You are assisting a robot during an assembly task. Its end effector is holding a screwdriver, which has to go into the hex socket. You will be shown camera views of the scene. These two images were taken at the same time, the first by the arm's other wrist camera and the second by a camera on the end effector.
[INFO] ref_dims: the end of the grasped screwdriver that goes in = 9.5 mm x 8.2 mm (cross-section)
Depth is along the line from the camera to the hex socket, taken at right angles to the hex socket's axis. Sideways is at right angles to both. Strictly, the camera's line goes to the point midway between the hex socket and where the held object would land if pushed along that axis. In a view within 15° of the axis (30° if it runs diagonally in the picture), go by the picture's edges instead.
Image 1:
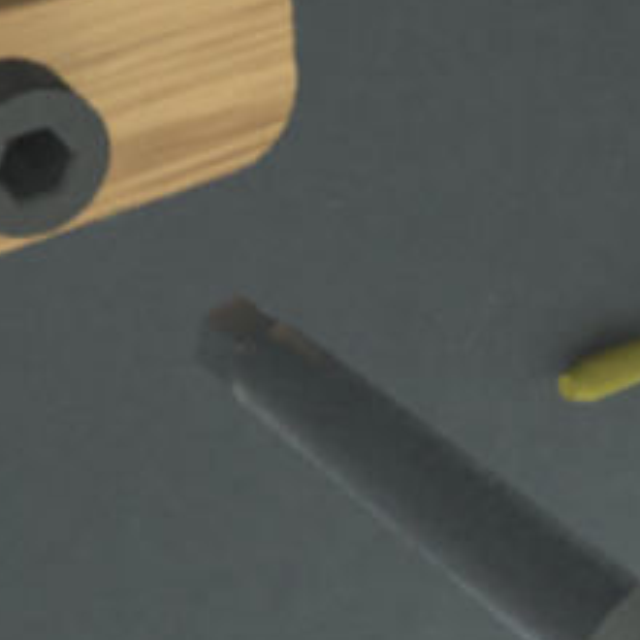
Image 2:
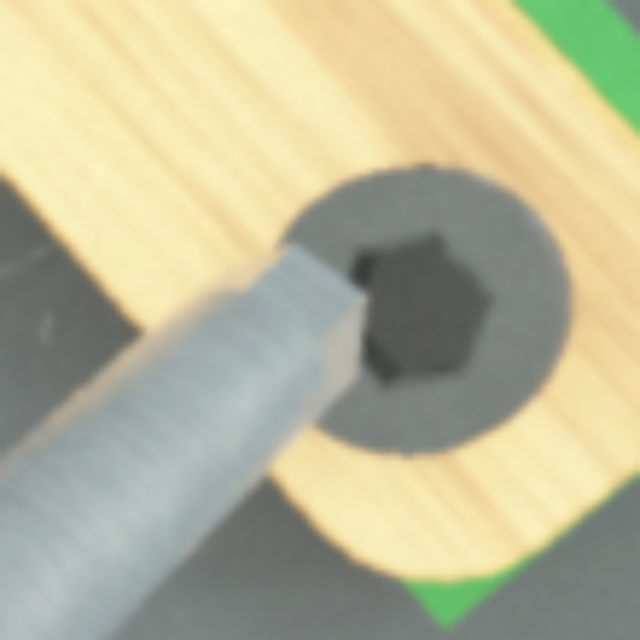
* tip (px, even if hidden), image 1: x=232, y=336
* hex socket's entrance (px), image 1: x=36, y=165
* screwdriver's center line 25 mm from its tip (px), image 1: x=344, y=423
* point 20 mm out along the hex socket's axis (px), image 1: x=126, y=251
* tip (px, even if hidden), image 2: x=289, y=322
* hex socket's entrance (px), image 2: x=405, y=312
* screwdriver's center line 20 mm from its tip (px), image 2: x=175, y=431
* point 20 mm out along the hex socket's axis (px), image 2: x=359, y=327
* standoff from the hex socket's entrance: 39.0 mm
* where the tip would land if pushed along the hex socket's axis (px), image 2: x=389, y=294
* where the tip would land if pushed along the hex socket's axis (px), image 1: x=48, y=161

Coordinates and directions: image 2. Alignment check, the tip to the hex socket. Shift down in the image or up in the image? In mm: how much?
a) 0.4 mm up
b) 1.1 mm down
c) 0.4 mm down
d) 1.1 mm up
b

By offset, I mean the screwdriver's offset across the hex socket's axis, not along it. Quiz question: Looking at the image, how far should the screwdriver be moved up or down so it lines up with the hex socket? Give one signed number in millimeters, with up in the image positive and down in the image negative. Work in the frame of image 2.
-1.1 mm

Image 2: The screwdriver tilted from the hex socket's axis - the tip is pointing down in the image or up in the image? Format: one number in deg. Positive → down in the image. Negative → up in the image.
-14

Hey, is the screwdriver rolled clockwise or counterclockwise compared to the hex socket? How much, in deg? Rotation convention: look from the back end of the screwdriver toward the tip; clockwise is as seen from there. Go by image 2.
10° counterclockwise
